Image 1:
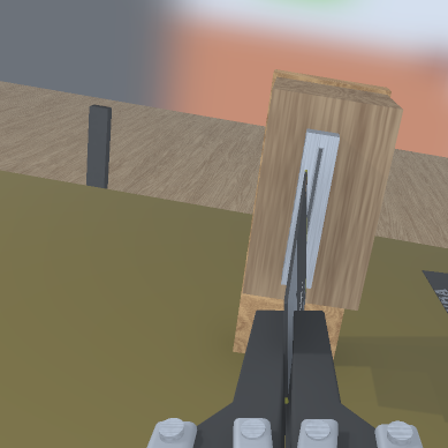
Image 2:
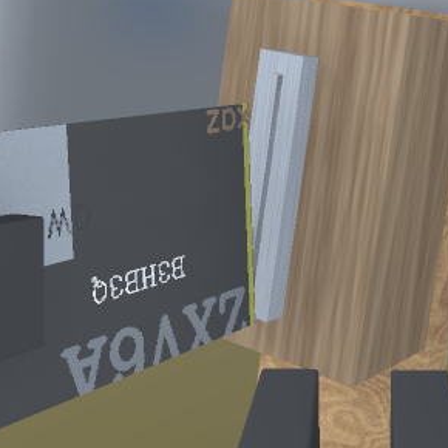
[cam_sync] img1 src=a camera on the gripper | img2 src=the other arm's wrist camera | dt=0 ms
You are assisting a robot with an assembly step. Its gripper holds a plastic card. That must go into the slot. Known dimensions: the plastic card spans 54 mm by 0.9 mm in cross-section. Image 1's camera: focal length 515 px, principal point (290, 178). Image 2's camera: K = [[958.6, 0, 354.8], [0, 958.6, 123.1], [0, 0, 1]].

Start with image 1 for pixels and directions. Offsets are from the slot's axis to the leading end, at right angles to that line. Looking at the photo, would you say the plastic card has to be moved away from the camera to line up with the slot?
No
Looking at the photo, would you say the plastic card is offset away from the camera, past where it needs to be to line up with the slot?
Yes
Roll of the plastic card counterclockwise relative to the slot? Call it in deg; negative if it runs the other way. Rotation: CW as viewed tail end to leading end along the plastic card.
9.0
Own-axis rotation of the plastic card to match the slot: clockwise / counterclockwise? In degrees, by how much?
clockwise, 9.0°
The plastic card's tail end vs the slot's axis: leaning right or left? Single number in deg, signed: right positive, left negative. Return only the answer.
-3.9
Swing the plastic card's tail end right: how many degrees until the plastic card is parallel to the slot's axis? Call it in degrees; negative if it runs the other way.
3.9
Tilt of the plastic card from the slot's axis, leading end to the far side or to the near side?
near side
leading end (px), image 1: (305, 233)
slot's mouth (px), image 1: (309, 214)
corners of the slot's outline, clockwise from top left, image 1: (318, 151), (322, 151), (300, 272), (296, 272)
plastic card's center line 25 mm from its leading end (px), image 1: (301, 265)
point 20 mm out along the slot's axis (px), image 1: (310, 234)
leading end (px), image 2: (250, 214)
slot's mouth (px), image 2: (263, 185)
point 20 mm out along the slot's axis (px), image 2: (212, 193)
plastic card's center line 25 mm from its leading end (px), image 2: (178, 233)
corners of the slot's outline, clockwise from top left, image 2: (275, 79), (280, 79), (252, 290), (247, 288)
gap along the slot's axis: 3.4 mm
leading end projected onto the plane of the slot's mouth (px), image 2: (259, 212)
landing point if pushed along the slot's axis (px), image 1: (305, 229)
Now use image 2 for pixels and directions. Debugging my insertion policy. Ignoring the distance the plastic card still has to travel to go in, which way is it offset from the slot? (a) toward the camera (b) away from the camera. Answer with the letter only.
b
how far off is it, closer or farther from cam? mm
farther, 2.7 mm
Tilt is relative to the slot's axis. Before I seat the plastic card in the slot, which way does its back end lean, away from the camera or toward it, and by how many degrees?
Away from the camera, by 4.4 degrees.
